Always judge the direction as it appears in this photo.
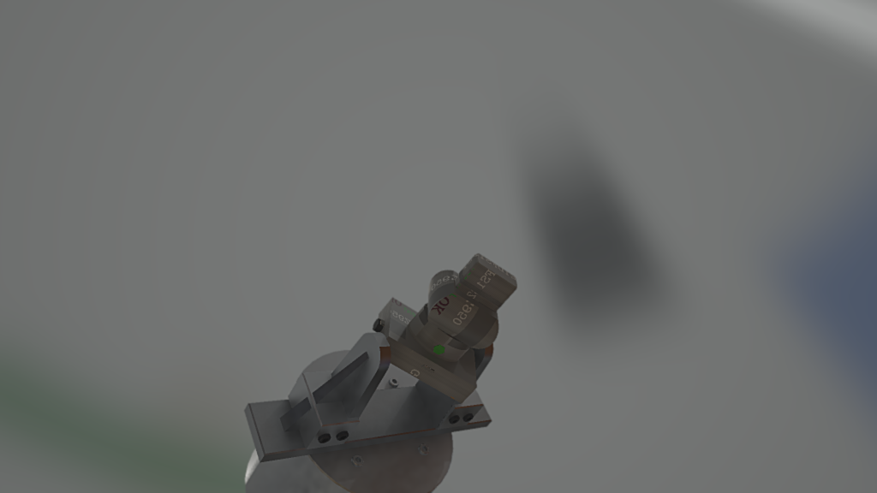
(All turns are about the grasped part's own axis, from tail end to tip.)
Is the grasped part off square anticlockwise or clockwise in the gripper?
Clockwise
